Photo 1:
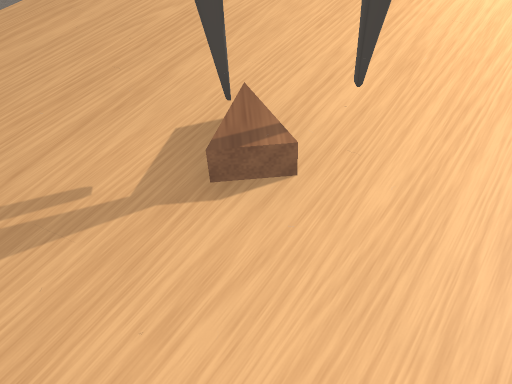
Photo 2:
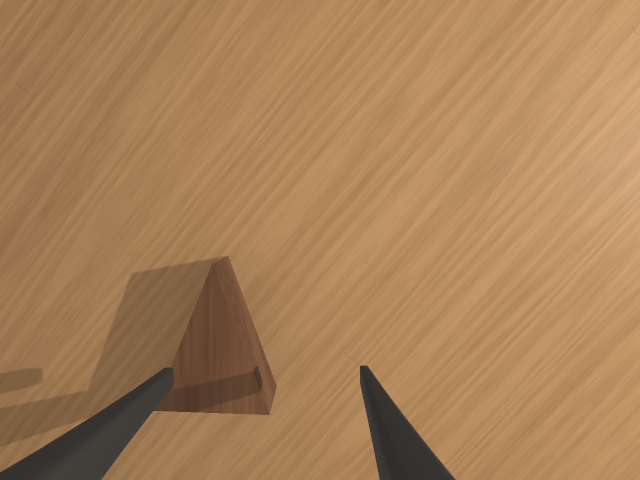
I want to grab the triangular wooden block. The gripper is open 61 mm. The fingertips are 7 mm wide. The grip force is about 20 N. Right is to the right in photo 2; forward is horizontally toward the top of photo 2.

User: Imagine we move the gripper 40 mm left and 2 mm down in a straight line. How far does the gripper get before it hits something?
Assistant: All the way
